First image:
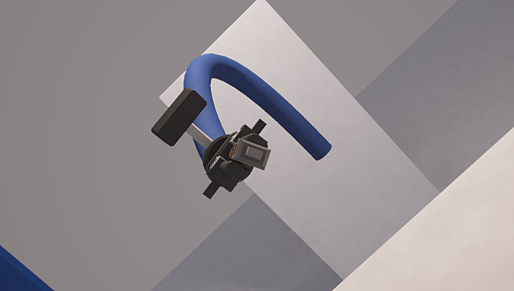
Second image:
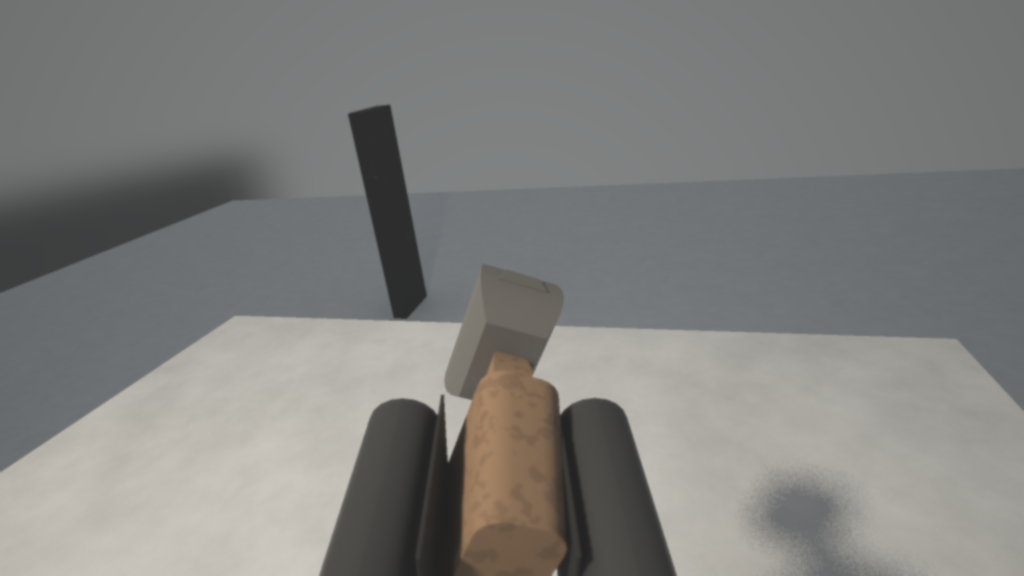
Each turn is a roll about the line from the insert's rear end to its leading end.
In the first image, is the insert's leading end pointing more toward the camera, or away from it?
Toward

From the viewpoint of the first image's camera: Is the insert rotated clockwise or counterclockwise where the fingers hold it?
Counterclockwise

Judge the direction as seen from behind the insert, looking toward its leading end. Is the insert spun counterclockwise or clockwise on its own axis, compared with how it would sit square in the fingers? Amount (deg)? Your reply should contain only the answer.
18° clockwise

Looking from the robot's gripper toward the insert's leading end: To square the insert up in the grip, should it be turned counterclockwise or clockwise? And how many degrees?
18° counterclockwise

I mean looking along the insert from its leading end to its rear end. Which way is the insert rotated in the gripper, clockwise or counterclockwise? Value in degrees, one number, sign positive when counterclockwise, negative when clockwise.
18
